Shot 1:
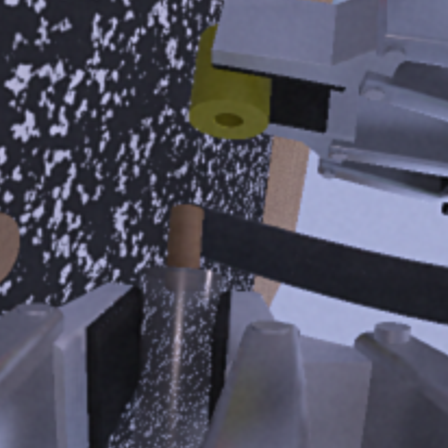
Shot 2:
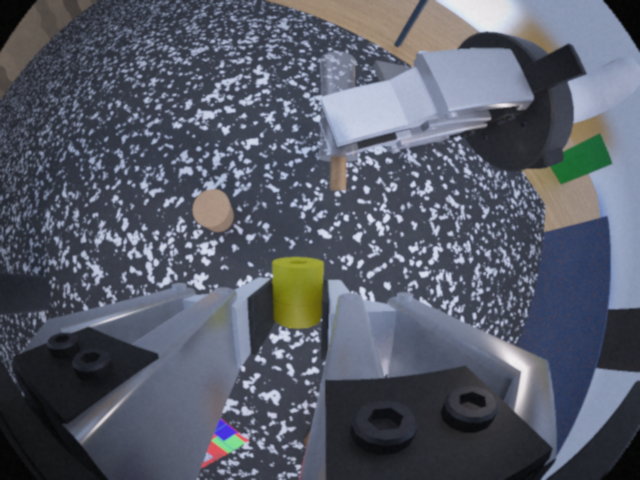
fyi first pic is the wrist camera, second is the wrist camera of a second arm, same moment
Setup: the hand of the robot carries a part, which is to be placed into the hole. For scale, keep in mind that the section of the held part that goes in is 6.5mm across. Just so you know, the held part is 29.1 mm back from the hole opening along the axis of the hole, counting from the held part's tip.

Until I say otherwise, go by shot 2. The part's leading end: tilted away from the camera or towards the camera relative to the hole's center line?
away
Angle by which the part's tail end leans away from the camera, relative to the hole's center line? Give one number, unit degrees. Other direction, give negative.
-2
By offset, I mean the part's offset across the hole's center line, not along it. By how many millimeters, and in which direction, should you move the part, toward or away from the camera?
6 mm toward the camera
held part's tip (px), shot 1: (187, 209)
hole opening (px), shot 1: (228, 120)
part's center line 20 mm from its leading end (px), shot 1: (179, 309)
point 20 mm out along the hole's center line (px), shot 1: (220, 195)
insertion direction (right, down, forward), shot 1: [0.09, -0.93, 0.36]
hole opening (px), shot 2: (298, 262)
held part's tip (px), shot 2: (338, 190)
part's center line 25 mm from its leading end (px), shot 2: (338, 131)
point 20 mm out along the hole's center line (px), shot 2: (299, 210)
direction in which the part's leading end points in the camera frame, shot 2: [-0.01, 0.99, 0.15]
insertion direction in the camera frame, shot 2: [-0.03, 0.99, 0.12]
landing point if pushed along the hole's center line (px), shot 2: (335, 260)
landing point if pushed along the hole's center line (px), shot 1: (202, 85)
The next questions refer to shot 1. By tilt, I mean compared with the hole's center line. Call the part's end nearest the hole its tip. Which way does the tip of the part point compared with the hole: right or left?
Left
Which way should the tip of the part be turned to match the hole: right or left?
Right
